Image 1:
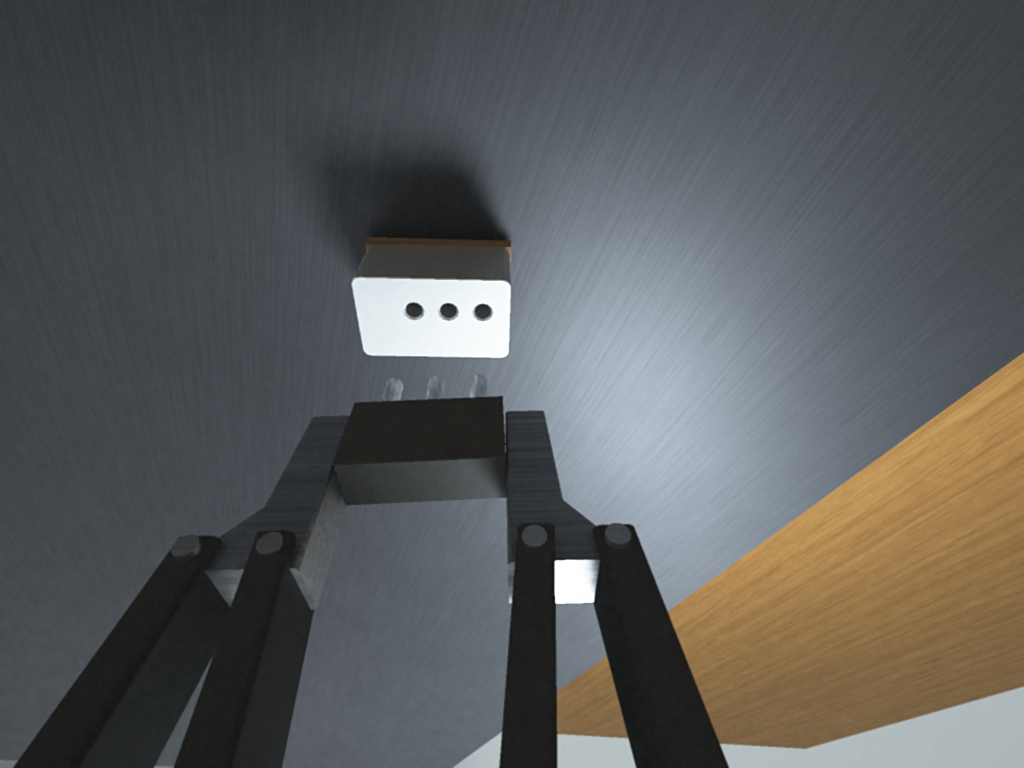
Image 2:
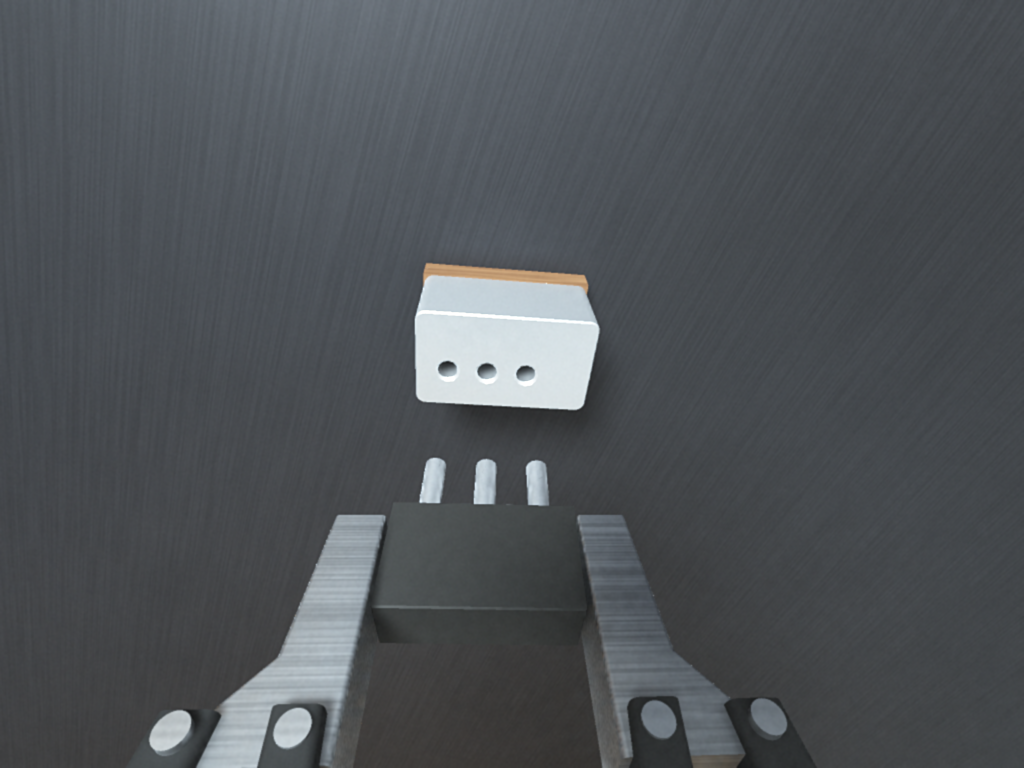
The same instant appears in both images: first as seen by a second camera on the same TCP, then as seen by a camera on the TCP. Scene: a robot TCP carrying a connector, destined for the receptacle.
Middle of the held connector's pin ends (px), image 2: (486, 466)
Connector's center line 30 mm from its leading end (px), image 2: (481, 581)
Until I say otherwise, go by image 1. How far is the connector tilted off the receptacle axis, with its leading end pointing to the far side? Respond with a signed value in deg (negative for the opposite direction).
4
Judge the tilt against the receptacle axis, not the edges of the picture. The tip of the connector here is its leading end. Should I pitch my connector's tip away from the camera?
No.
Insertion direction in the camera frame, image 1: [-0.02, -0.62, 0.79]
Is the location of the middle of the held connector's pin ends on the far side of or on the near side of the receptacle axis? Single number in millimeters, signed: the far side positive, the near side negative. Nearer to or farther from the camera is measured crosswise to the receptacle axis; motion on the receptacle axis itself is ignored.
0
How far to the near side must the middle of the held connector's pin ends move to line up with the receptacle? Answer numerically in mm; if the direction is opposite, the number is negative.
0
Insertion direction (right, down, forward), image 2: [-0.04, -0.56, 0.83]
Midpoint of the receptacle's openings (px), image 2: (486, 373)
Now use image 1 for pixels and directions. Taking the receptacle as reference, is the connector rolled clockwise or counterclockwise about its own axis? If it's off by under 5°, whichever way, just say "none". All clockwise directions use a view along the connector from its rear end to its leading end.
none
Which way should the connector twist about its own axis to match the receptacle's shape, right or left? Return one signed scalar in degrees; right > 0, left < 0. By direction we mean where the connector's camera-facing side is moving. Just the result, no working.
3
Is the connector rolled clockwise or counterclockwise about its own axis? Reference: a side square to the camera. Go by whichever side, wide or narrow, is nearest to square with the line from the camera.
Counterclockwise
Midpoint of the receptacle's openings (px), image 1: (448, 311)
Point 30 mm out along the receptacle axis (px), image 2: (486, 436)
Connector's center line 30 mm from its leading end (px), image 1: (427, 454)
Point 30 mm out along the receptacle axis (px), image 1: (440, 361)
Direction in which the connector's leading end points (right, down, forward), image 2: [-0.01, -0.61, 0.79]
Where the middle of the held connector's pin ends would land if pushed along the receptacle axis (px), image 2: (486, 373)
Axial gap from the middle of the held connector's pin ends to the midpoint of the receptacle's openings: 41 mm
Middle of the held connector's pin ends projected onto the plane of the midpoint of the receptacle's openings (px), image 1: (448, 311)
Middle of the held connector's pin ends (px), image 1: (436, 383)
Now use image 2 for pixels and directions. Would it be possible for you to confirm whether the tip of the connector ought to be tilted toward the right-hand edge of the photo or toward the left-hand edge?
It ought to be tilted toward the left-hand edge.
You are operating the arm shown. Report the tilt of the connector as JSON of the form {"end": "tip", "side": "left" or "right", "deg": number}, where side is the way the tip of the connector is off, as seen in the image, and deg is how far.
{"end": "tip", "side": "right", "deg": 2}
